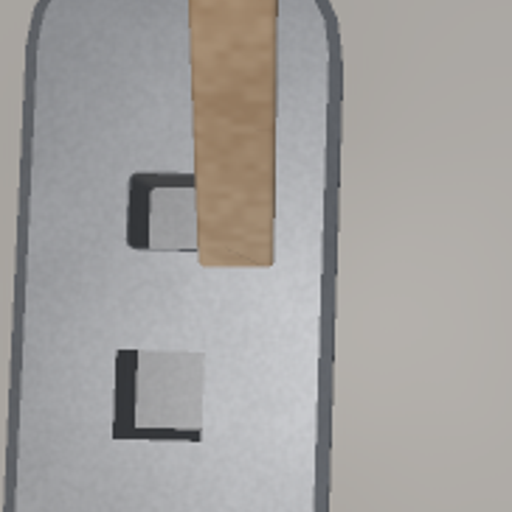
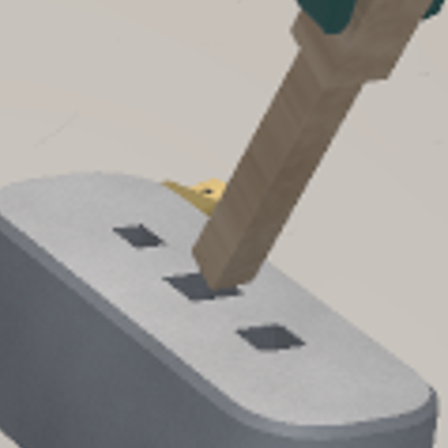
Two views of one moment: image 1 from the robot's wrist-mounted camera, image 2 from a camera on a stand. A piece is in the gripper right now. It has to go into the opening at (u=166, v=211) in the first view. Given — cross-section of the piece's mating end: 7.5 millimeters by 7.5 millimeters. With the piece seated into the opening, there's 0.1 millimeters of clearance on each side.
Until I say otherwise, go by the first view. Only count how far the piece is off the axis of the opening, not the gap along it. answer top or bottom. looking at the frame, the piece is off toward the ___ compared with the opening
bottom
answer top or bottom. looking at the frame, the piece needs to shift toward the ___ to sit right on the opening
top
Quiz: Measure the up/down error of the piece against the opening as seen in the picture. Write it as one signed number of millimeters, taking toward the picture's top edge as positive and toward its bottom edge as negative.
-3.1 mm
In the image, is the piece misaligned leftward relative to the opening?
No
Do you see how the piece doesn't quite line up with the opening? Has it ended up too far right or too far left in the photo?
It's ended up too far right.
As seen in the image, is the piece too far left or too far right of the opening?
Too far right
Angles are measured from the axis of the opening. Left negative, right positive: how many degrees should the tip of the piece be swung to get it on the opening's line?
2°
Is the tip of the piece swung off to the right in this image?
No.
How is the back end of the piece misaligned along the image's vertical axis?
Tilted up
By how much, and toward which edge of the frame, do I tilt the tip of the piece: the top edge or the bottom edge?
30° toward the top edge
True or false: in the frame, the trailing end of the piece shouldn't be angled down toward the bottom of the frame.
False
